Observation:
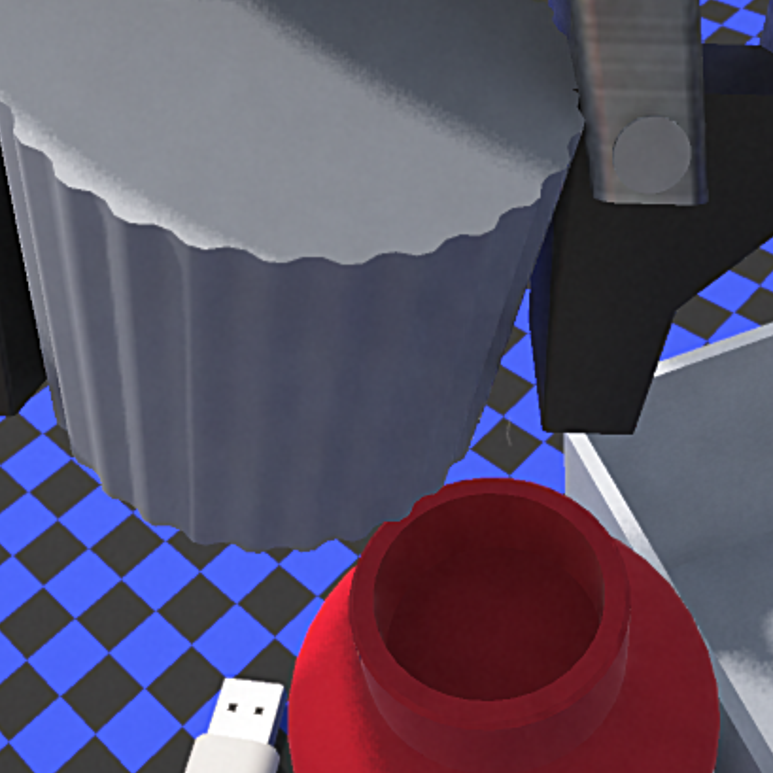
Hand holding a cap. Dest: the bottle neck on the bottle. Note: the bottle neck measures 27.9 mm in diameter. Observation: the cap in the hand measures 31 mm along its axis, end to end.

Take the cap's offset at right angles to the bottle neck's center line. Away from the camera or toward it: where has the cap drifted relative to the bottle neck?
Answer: Away from it

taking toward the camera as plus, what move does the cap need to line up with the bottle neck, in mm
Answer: +6.7 mm

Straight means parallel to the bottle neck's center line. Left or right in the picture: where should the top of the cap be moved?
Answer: Left

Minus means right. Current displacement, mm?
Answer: 14.1 mm

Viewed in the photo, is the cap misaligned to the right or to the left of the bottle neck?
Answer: Left

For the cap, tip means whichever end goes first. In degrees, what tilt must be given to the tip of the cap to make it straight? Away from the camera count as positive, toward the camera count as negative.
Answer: -7°

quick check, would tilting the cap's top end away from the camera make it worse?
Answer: no
